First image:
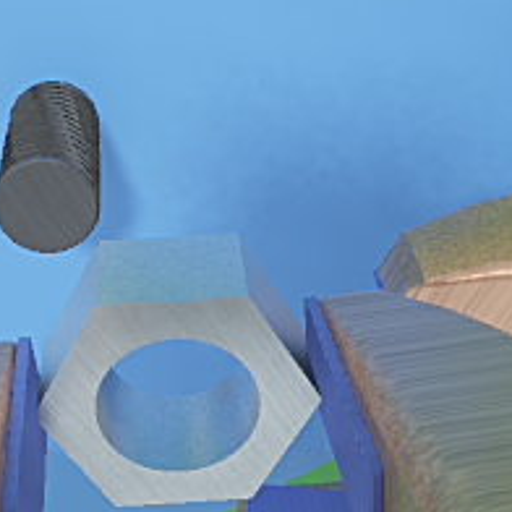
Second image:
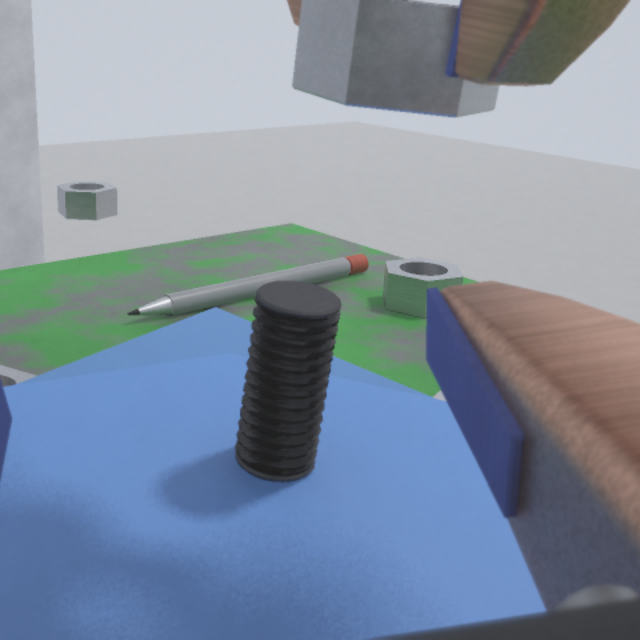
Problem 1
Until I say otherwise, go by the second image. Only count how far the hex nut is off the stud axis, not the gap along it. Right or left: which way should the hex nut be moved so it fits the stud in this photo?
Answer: left

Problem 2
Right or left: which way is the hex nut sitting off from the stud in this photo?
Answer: right

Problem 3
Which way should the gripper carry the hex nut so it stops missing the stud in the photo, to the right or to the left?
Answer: It should carry it to the left.

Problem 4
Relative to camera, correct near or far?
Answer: Far

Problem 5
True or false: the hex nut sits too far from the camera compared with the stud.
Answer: False

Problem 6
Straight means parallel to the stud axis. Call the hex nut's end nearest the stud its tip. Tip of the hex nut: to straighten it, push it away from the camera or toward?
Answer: Away

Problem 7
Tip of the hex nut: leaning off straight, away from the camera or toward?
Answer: Toward

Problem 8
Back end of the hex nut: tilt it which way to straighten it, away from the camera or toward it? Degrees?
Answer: Toward the camera, 1.9°
